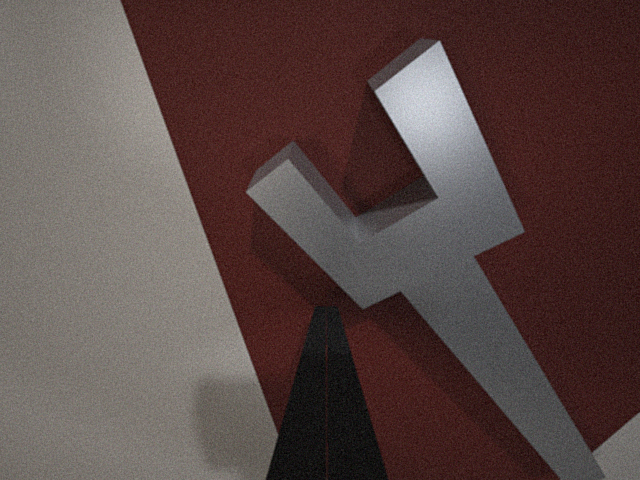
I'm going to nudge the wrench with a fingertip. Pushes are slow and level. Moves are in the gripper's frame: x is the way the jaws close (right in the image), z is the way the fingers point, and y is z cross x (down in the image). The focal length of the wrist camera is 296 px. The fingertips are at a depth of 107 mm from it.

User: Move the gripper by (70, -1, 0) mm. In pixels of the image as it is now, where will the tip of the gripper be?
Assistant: (525, 314)

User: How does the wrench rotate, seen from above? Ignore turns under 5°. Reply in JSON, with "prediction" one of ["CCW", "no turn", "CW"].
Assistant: {"prediction": "CW"}
